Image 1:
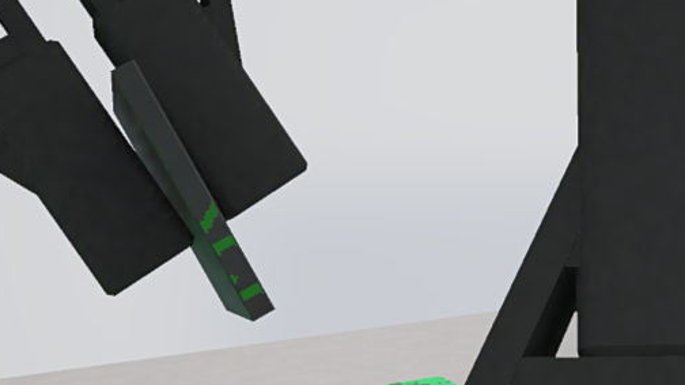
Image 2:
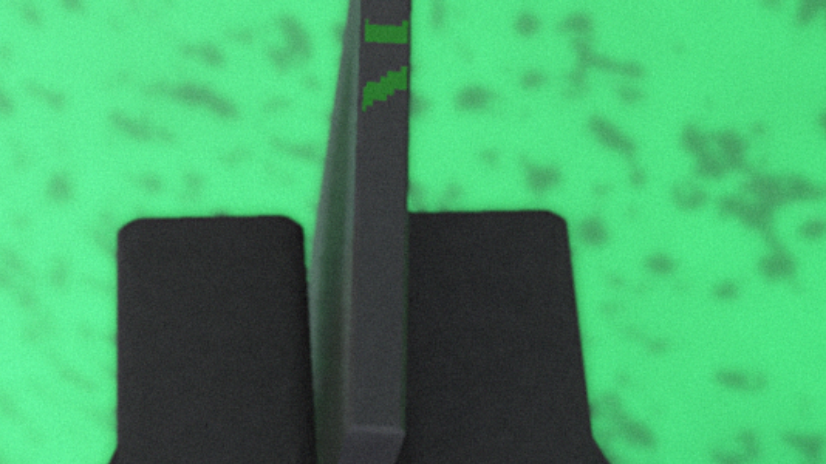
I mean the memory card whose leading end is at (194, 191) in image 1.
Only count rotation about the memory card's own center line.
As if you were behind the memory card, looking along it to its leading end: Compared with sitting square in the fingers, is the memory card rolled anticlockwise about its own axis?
yes

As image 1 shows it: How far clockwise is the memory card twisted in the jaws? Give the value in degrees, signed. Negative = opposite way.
5

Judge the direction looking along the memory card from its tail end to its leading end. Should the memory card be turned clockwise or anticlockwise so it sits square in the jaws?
clockwise

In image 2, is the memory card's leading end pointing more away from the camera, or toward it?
toward

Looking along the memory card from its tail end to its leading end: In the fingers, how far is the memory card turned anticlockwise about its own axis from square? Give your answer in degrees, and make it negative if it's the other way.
5
